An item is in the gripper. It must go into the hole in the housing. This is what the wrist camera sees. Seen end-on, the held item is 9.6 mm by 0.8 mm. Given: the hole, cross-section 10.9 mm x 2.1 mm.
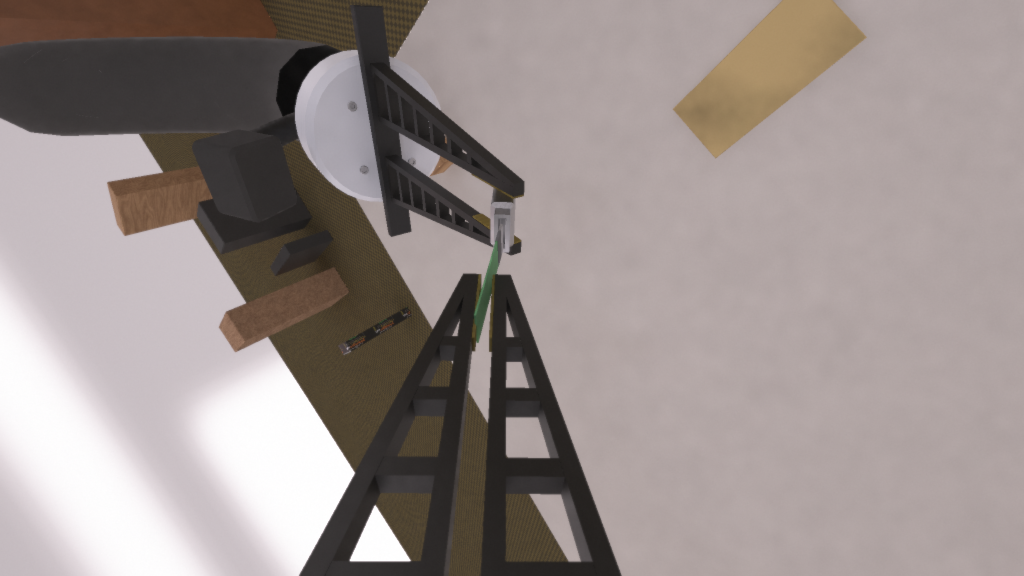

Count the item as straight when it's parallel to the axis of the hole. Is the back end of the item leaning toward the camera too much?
No

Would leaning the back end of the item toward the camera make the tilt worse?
No

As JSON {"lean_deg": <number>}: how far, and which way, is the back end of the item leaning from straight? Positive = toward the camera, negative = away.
{"lean_deg": -5.0}

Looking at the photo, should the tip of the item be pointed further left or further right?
It should be pointed further left.
